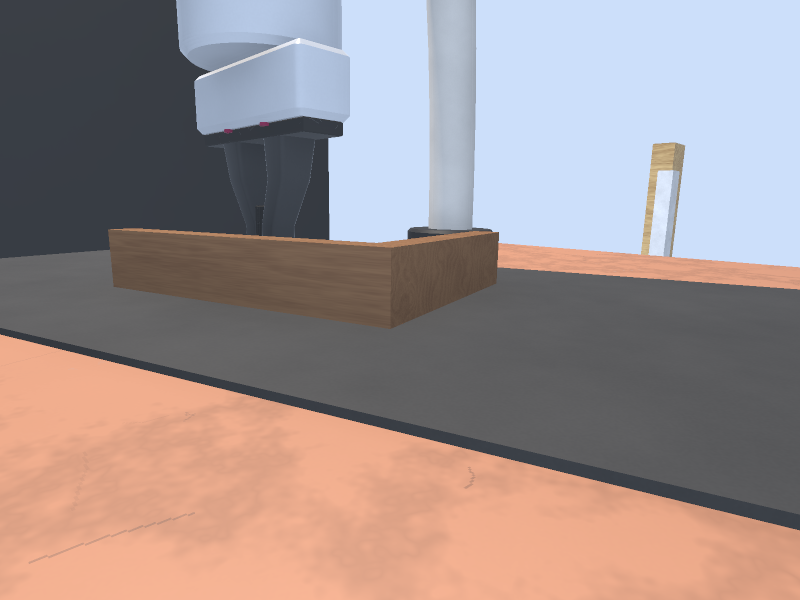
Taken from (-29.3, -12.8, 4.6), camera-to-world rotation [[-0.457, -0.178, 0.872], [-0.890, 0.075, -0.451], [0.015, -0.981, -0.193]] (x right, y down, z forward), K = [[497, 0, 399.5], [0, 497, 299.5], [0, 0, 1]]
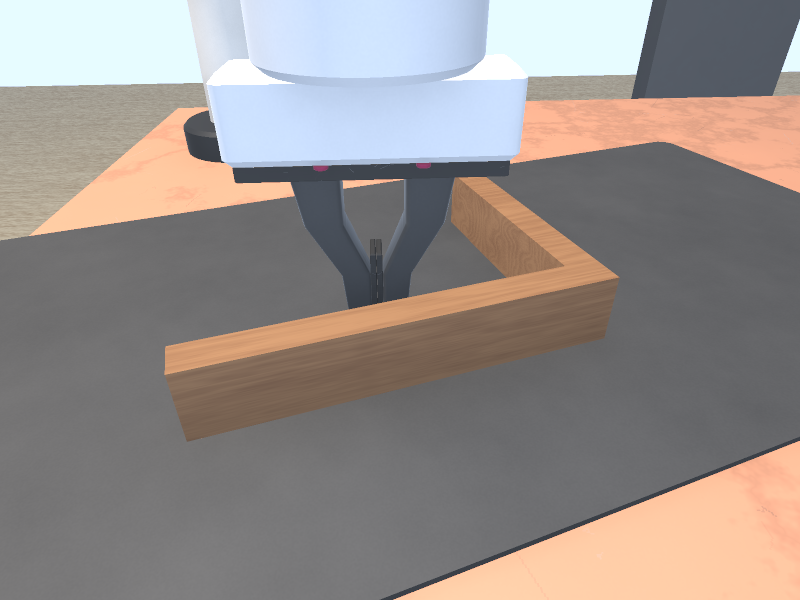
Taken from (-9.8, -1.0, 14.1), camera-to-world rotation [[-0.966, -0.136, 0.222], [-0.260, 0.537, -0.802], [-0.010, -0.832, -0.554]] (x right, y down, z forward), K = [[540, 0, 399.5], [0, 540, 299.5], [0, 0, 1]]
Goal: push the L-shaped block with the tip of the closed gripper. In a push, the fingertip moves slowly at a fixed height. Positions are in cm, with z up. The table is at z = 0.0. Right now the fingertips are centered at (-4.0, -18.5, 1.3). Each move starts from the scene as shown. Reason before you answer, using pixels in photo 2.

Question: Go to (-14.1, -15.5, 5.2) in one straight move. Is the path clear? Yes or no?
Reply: Path of the gripper's tip: (378, 310) to (676, 307)
Height above the table: 1.3 cm to 5.2 cm
After 1.3 cm, a finger hits the L-shaped block at (439, 292).
Answer: No

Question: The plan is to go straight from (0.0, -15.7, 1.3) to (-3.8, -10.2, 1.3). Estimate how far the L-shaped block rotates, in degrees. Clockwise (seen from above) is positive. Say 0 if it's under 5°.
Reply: Center of mass: (458, 292)
Path: (260, 335) to (290, 467)
Looking along the push, its line passes 8.4 cm right of the center of mass.
Pushing on the right turns it counterclockwise.
Answer: -27
